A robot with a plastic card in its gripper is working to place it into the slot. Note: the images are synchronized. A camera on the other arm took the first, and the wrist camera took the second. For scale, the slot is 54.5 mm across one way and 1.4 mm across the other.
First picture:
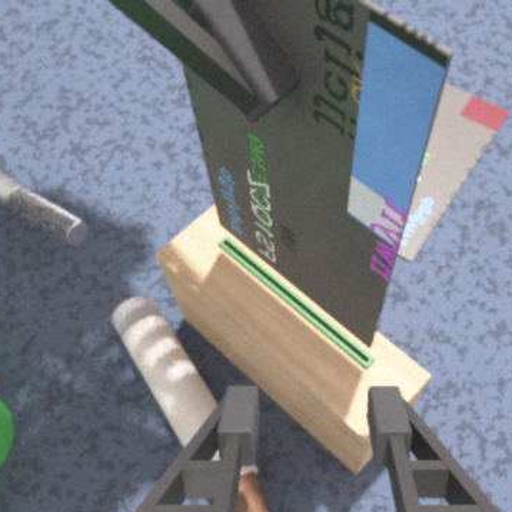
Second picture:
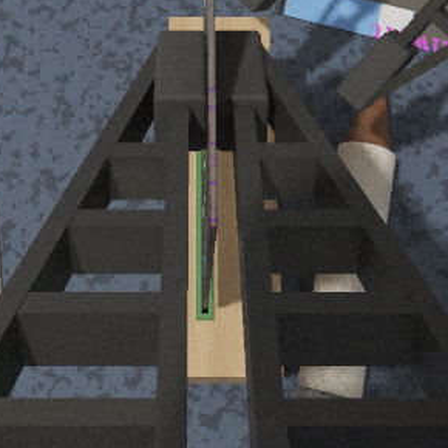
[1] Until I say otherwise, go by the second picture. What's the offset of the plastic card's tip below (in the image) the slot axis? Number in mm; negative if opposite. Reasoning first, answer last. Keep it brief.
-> Tip at (204, 175), slot at (204, 184)
Gap along the axis ≈ 8.4 mm
Pushed straight in, it lands at (204, 184)
Its miss has a component of 0.0 px toward the top of the picture
Scale that way ≈ 4.44 px/mm
Offset = 0.0 / 4.44 = 0.0 mm
Answer: 0.0
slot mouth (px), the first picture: (292, 298)
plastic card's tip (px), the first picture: (292, 283)
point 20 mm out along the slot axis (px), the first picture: (291, 260)
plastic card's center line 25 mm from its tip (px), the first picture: (290, 228)
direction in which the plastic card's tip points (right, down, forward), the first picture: [0.00, 0.39, 0.92]
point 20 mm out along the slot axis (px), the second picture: (205, 161)
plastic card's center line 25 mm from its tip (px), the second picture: (206, 143)
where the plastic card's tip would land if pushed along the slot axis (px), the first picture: (292, 298)
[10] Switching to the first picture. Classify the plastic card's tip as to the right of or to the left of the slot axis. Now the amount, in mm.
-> 0.0 mm
